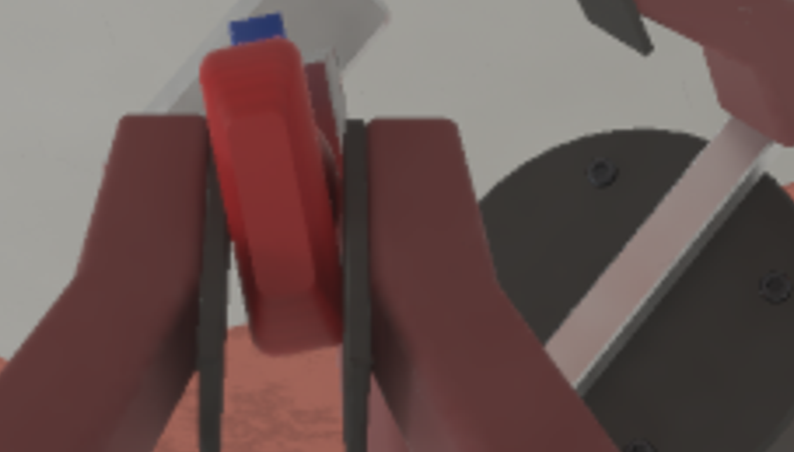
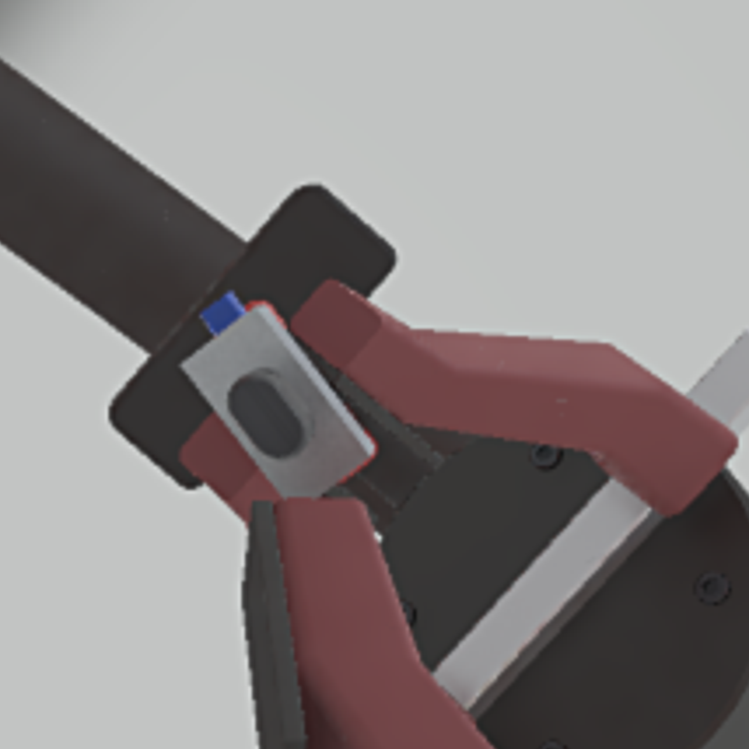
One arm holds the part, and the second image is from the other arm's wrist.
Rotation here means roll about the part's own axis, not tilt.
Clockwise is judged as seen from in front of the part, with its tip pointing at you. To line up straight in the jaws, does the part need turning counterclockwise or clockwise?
Counterclockwise

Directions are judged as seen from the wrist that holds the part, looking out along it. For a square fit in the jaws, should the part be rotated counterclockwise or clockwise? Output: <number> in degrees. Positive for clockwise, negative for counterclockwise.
12

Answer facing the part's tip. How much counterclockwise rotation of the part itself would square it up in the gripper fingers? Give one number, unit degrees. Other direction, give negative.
12

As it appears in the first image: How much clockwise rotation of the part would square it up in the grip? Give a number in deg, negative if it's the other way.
12
